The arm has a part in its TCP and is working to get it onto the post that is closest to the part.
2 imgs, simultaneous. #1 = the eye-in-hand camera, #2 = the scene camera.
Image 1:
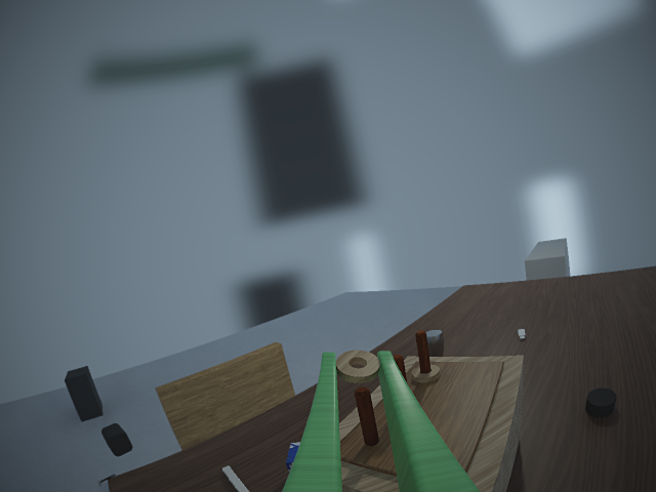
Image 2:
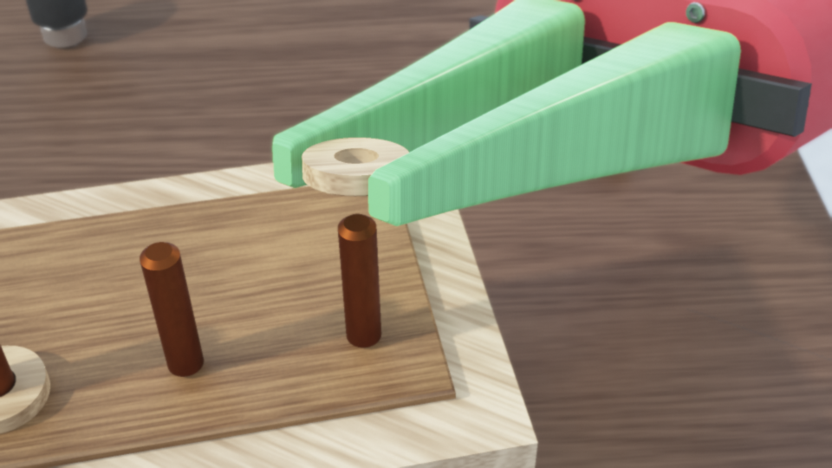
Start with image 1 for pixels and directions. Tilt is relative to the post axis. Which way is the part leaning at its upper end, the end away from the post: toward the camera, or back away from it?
Toward the camera
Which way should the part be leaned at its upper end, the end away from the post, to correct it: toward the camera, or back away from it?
Back away from it
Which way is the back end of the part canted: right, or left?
It's canted right.
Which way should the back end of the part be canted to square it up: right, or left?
It should be canted left.
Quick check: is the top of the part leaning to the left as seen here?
No.
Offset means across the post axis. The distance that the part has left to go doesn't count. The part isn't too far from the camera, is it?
No, it isn't.
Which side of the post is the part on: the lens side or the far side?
the lens side
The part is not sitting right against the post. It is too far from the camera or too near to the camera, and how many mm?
Too near to the camera, by 0.7 mm.
